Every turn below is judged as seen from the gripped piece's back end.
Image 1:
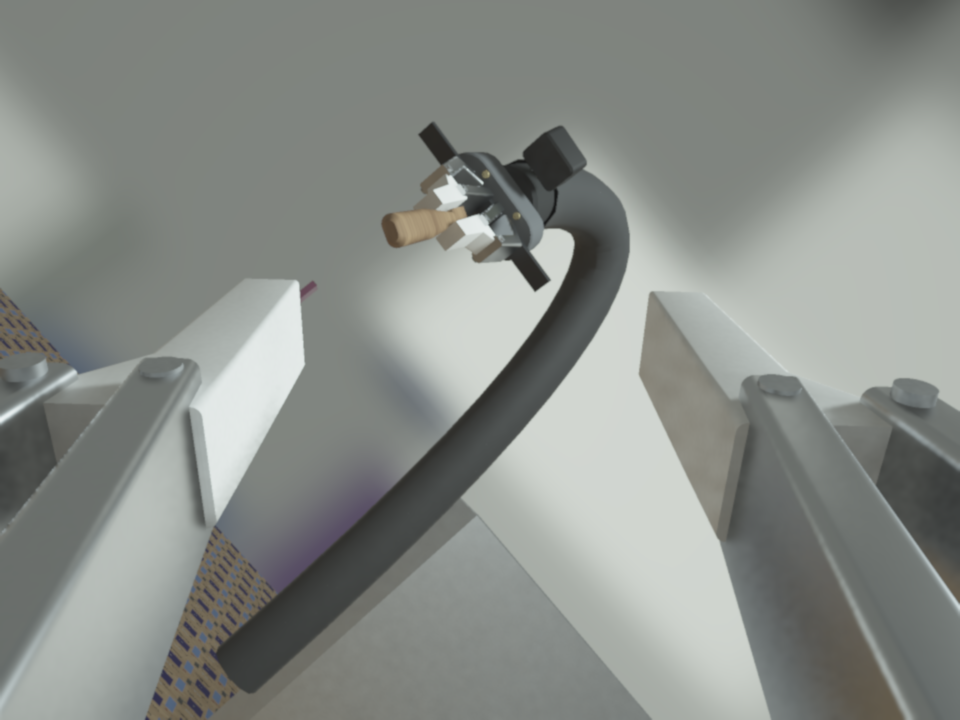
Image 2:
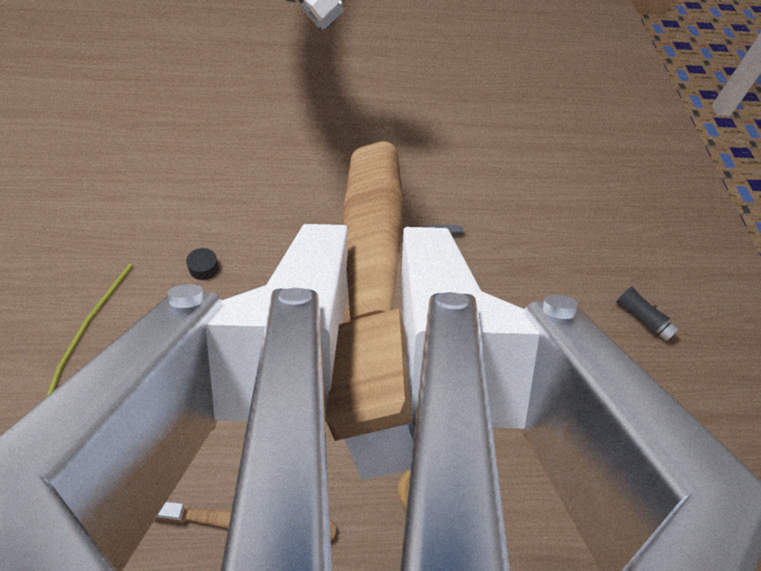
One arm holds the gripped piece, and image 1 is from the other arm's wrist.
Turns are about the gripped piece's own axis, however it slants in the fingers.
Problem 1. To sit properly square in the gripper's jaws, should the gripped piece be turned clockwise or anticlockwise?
clockwise
